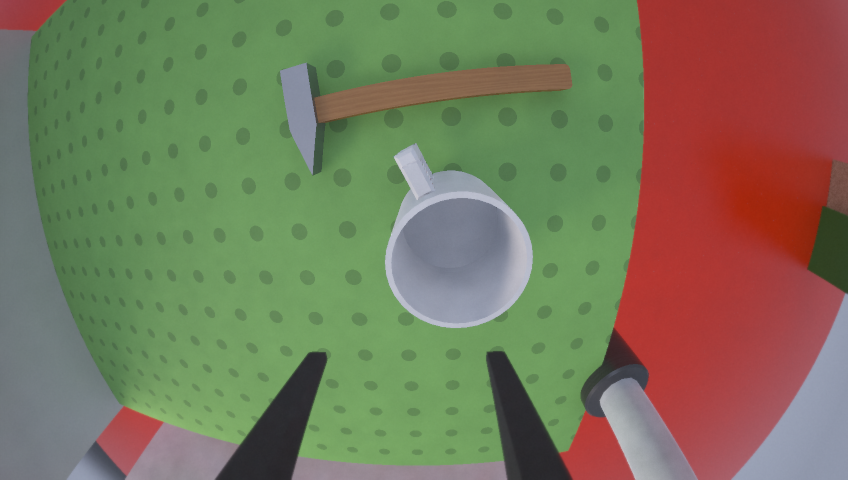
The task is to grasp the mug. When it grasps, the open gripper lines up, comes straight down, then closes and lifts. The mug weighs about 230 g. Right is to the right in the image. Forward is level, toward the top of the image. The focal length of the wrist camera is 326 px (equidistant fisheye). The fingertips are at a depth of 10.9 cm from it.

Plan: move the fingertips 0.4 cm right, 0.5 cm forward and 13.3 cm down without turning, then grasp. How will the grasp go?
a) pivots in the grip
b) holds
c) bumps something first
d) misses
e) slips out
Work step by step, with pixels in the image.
Open fingertips: [382, 230] and [461, 228]
Their height above the table: 3.4 cm
Way in: clear.
The fingers overlap it by 5.4 cm from their tips.
Width at the pads: 0.5 cm
Once gripped, the pads press on it head-on.
Weight: about 230 g
Center of mass: [450, 229], 3.8 cm horizontally from the middle of where it's gripped
The pads can hold that.
Answer: b

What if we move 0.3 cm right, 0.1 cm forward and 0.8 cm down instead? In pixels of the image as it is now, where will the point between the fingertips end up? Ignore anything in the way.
[413, 342]

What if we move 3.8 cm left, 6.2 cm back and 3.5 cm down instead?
[344, 398]

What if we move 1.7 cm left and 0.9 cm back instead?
[361, 374]

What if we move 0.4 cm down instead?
[405, 350]

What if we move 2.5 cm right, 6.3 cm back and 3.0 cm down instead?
[459, 409]

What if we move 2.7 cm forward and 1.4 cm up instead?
[398, 314]

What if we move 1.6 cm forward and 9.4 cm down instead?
[414, 231]

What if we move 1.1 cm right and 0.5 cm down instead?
[434, 349]
